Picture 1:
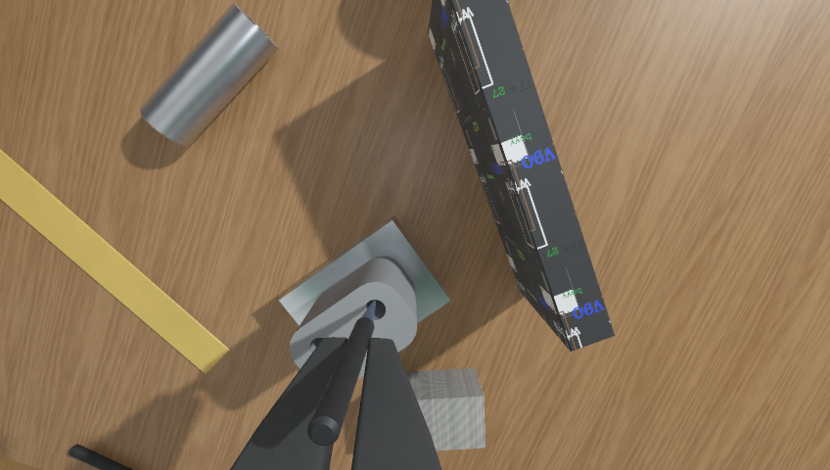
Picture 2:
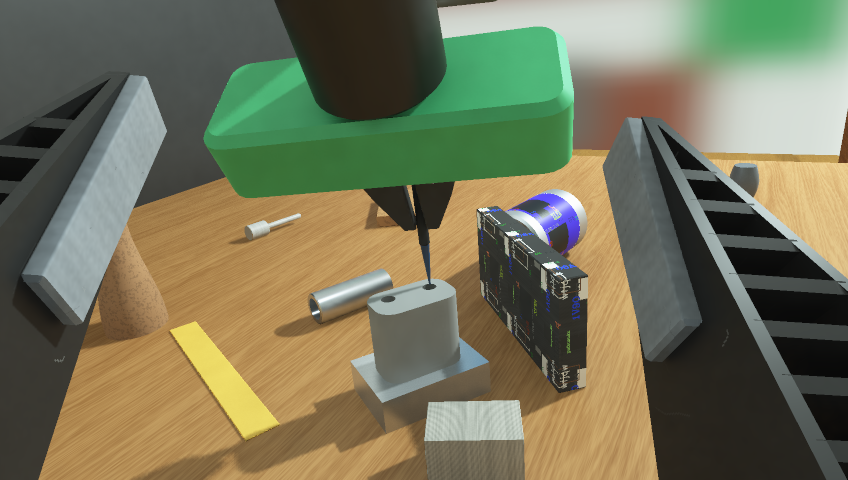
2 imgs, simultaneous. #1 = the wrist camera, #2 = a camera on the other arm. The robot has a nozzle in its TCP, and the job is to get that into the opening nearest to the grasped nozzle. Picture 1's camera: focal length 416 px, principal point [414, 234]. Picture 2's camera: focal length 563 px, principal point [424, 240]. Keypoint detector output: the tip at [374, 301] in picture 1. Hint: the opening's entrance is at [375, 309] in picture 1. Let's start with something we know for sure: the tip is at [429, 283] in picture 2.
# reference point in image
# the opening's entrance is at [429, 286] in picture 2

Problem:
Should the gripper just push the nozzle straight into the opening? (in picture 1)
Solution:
Not yet. Swing the nozzle's back end 3° right, pivoting on its tip. Shift the nozzle 3 mm to the far side. Then guide it straight in.
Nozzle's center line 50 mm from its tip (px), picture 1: [350, 363]
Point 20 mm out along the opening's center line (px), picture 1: [370, 331]
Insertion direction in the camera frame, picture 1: [-0.01, -0.18, 0.98]
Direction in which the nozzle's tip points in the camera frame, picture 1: [0.03, -0.16, 0.99]
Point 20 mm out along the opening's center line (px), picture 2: [426, 254]
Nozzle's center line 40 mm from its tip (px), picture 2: [421, 217]
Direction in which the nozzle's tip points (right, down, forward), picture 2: [0.12, 0.94, 0.33]
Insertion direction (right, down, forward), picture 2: [0.08, 0.93, 0.35]
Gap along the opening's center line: 0 mm
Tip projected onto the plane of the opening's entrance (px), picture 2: [429, 284]
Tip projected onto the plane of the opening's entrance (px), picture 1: [374, 301]

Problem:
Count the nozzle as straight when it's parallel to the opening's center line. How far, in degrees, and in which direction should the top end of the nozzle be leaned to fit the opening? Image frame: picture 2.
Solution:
2° to the right

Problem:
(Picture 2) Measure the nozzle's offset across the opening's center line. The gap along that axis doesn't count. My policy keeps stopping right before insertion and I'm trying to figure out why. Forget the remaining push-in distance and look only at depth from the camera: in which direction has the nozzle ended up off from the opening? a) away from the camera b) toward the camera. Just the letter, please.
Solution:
a

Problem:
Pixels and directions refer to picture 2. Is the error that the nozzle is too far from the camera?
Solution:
Yes
